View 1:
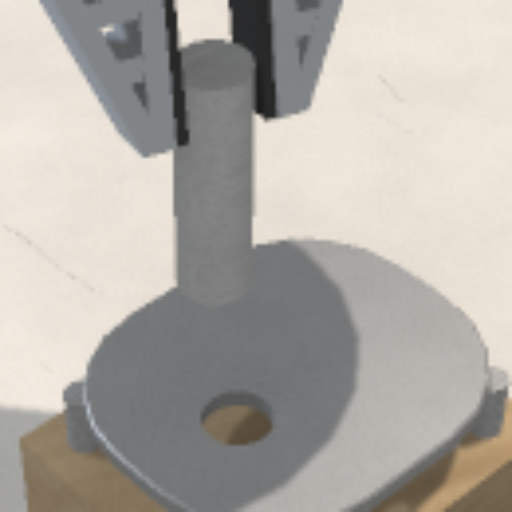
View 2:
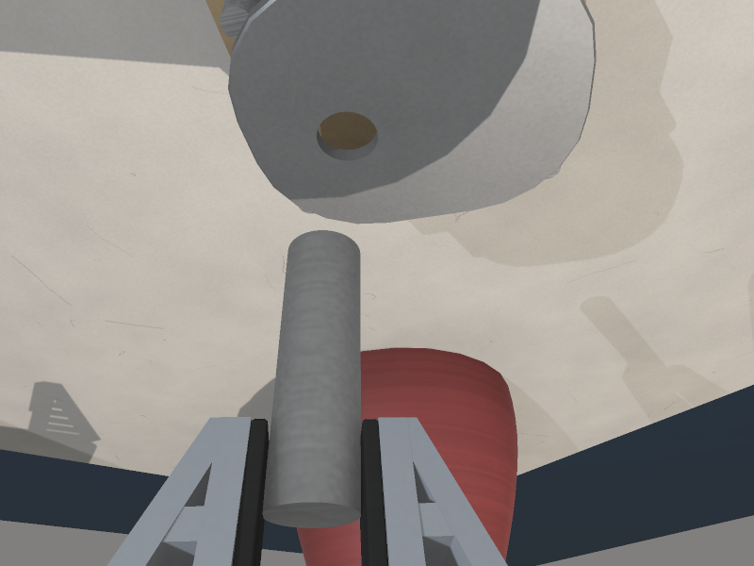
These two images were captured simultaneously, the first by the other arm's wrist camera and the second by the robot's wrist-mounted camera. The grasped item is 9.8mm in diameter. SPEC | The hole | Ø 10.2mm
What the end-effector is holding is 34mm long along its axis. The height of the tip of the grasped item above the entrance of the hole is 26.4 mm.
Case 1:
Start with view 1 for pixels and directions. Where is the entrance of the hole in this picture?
[237, 417]

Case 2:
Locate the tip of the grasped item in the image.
[214, 278]

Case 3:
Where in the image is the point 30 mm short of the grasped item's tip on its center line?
[212, 90]

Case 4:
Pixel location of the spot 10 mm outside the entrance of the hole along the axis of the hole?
[238, 367]

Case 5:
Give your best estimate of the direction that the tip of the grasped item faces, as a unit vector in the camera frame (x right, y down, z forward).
[0.01, 0.69, 0.72]

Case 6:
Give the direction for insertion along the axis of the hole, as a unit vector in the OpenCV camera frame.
[0.01, 0.69, 0.72]

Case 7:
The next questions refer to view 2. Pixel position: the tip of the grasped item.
[324, 254]

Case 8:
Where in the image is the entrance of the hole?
[347, 137]

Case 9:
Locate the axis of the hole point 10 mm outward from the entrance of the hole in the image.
[346, 179]

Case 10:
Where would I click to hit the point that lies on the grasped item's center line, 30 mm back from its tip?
[313, 478]

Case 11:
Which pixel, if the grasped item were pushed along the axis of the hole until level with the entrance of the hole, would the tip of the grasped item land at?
[330, 130]

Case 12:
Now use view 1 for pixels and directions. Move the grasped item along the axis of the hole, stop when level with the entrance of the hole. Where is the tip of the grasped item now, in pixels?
[215, 418]

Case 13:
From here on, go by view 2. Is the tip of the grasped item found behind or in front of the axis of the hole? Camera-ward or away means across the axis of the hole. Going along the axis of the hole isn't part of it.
In front

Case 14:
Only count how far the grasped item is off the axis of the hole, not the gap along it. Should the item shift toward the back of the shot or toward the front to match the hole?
Toward the back

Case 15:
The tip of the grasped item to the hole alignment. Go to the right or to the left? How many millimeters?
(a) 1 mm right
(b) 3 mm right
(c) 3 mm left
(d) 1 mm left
b

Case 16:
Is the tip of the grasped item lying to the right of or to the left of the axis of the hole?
Left

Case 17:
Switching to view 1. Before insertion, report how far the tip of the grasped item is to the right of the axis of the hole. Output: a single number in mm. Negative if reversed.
-3

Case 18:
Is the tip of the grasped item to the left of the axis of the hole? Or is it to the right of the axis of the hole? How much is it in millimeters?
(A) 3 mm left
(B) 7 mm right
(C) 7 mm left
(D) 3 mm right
A
